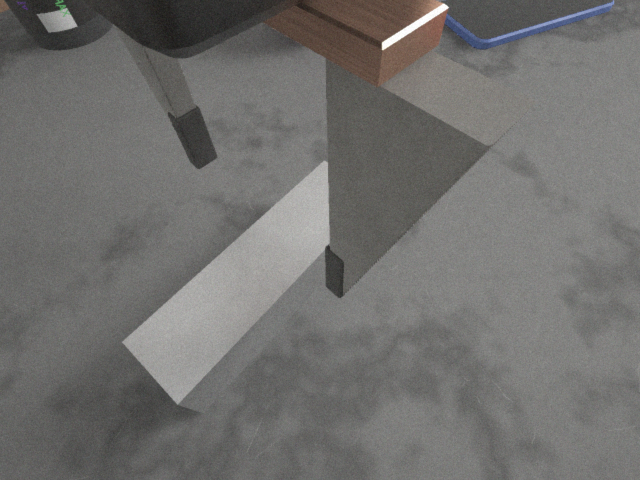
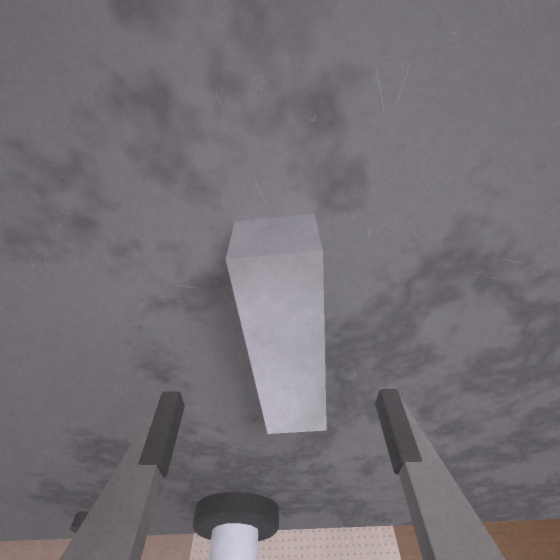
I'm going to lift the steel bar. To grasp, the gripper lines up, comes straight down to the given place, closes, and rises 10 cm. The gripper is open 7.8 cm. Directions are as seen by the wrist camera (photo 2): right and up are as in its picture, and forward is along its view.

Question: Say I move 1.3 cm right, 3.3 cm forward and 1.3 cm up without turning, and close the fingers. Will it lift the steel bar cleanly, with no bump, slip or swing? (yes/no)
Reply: yes

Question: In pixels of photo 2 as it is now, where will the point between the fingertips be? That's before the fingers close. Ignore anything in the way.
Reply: [306, 348]

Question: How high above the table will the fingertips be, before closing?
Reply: 1.9 cm

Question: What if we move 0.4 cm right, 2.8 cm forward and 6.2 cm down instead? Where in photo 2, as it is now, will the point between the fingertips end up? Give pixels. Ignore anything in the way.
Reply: [288, 502]

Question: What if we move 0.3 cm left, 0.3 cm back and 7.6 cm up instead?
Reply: [271, 208]

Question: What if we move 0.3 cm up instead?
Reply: [279, 390]

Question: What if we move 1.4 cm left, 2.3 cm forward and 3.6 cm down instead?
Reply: [250, 454]
